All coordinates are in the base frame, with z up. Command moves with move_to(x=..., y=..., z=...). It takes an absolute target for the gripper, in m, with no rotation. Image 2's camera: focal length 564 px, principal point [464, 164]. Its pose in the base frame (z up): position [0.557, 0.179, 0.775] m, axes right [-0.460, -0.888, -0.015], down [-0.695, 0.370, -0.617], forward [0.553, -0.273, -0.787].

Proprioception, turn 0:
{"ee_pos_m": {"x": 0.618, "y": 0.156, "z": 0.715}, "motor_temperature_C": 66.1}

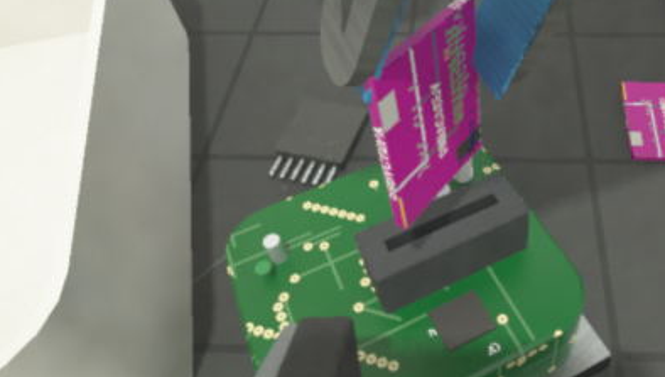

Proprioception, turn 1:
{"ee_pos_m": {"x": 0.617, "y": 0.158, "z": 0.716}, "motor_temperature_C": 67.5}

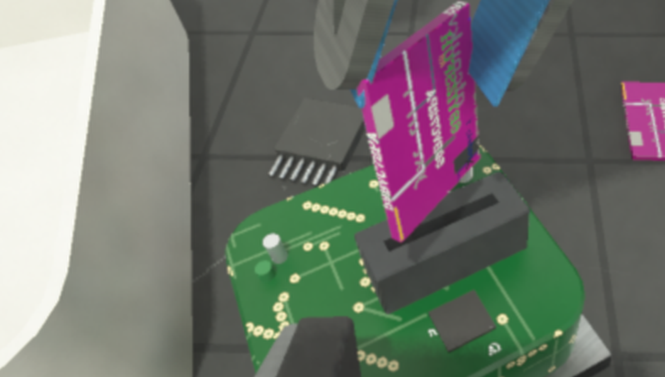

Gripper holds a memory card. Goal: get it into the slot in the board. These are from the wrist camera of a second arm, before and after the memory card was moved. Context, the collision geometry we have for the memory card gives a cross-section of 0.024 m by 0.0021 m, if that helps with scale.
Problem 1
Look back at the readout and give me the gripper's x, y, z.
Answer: {"x": 0.617, "y": 0.158, "z": 0.716}
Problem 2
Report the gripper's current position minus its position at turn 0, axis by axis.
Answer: {"x": -0.001, "y": 0.002, "z": 0.001}
